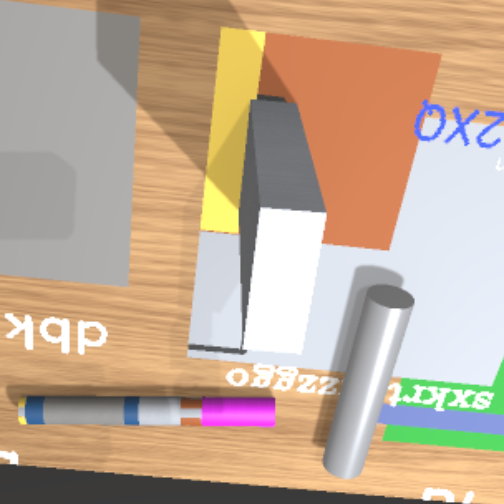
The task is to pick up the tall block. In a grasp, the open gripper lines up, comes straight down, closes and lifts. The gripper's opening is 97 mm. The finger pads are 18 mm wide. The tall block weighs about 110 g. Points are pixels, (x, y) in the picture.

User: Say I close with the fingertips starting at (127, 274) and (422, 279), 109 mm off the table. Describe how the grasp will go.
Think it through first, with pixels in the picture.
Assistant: Way in: clear.
The fingers overlap it by 5 mm from their tips.
Width at the pads: 21 mm
Once gripped, the pads press on it head-on.
Weight: about 110 g
Center of mass: (273, 211), 1 mm horizontally from the middle of where it's gripped
The pads can hold that.
Answer: It's held firmly, and lifts cleanly.
